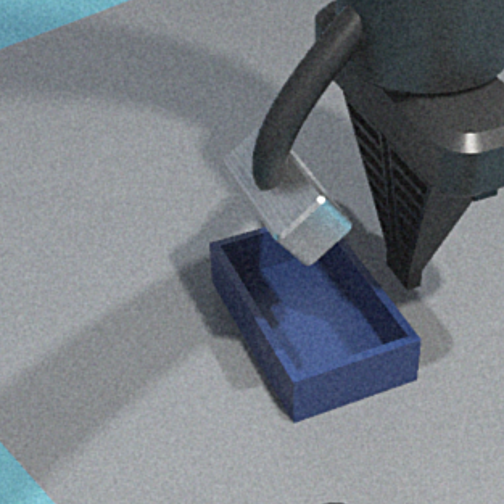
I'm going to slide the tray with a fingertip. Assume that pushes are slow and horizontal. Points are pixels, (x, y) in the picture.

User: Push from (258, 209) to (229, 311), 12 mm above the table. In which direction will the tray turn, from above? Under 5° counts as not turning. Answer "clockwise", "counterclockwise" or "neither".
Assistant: counterclockwise
